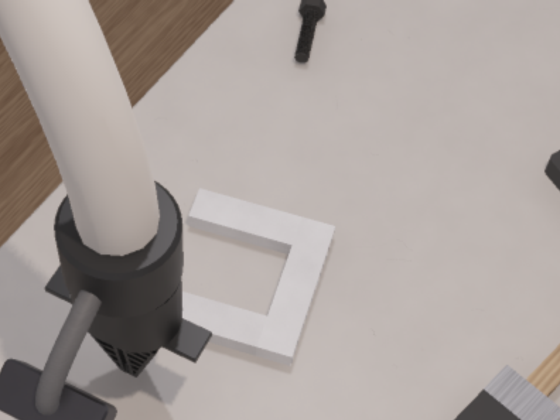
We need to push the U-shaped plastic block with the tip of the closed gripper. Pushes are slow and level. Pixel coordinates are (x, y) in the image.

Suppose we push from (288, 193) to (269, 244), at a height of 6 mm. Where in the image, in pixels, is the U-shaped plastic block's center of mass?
(255, 278)

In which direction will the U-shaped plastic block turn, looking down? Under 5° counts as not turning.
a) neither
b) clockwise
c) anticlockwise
a
